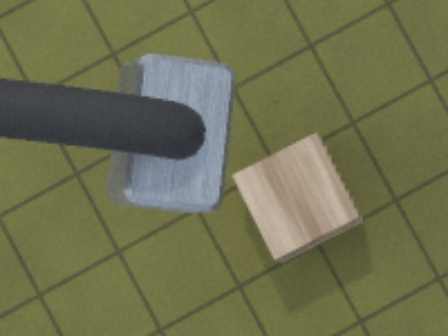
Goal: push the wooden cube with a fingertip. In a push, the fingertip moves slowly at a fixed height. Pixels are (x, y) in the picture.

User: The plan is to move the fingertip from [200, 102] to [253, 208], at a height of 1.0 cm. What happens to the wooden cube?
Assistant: It slides, and turns counterclockwise by about 30° (seen from above).
